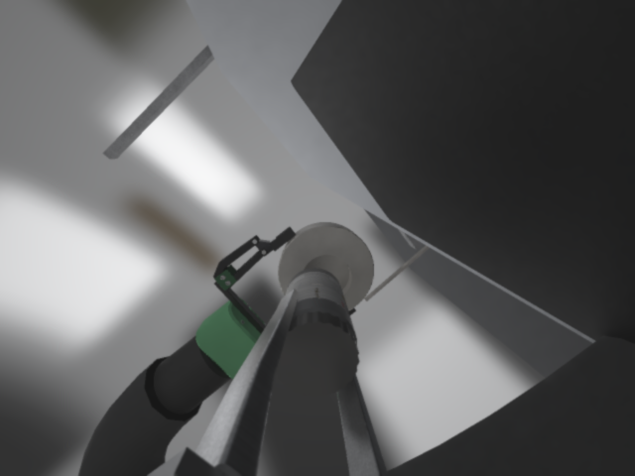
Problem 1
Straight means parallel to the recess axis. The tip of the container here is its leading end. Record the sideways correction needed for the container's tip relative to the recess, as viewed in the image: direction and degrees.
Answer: Left, 2°
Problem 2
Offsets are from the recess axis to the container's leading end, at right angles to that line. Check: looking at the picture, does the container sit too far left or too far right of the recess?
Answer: Too far left
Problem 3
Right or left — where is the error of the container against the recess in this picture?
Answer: Left
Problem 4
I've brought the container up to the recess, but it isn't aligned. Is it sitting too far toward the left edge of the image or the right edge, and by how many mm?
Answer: The left edge, 15.8 mm
